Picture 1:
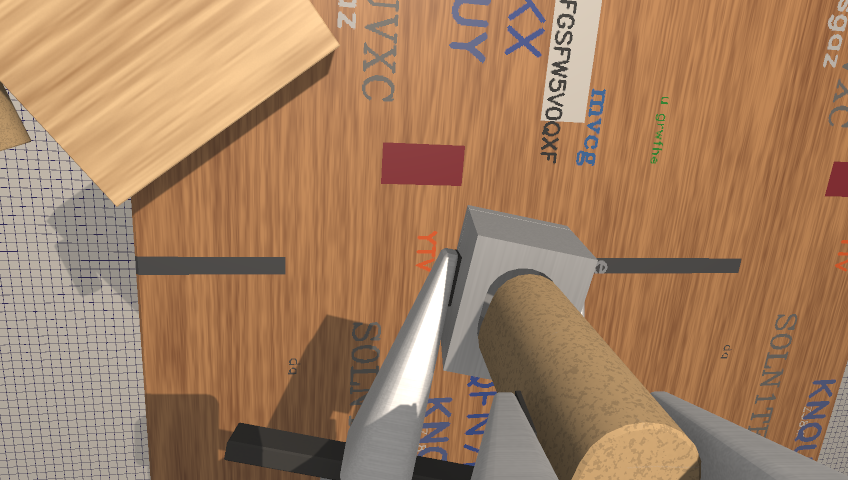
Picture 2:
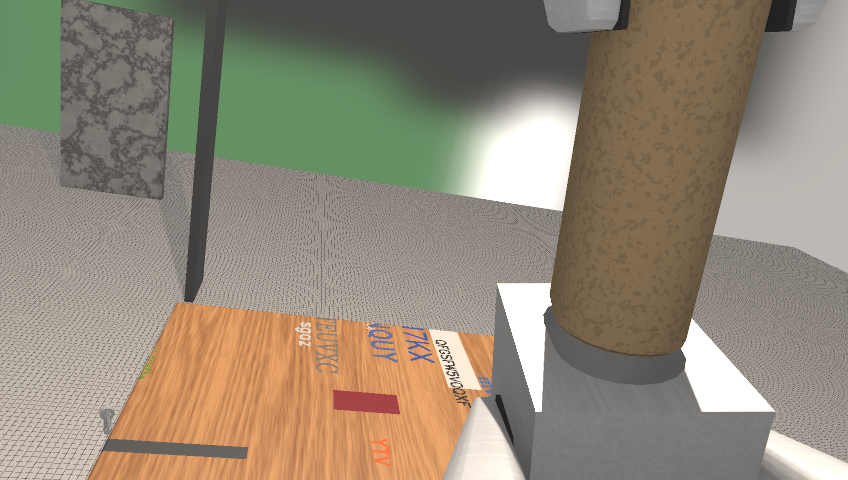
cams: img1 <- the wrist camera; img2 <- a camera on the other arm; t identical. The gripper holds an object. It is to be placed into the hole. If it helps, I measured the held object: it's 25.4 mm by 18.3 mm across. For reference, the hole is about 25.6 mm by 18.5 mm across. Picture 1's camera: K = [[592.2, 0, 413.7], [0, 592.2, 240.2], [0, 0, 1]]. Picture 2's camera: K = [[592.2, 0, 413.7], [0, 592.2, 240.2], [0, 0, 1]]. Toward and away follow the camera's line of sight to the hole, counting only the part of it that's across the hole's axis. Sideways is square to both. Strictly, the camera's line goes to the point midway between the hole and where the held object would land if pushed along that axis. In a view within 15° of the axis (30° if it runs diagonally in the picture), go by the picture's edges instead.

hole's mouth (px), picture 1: (518, 317)
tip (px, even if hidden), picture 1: (520, 322)
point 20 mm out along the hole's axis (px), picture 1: (533, 355)
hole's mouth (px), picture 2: (609, 335)
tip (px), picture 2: (612, 315)
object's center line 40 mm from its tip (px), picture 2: (669, 33)
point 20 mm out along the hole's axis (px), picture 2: (627, 210)
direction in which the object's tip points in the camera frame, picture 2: [-0.07, 0.94, 0.33]
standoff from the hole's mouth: 3.4 mm
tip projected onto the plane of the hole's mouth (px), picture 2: (609, 334)
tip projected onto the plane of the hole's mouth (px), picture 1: (518, 316)
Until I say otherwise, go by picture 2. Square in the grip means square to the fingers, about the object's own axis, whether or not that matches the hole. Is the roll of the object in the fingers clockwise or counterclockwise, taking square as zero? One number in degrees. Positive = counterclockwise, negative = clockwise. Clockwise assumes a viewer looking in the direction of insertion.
-20
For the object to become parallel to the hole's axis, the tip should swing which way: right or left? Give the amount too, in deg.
right, 3°
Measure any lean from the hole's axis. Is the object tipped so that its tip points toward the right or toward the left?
Its tip points toward the left.
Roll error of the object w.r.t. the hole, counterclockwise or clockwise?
clockwise
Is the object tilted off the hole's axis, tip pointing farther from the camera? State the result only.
no
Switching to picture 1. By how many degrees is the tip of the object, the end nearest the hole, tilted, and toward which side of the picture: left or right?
4° to the left
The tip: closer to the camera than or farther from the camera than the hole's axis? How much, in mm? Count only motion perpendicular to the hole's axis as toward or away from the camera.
closer, 0.1 mm
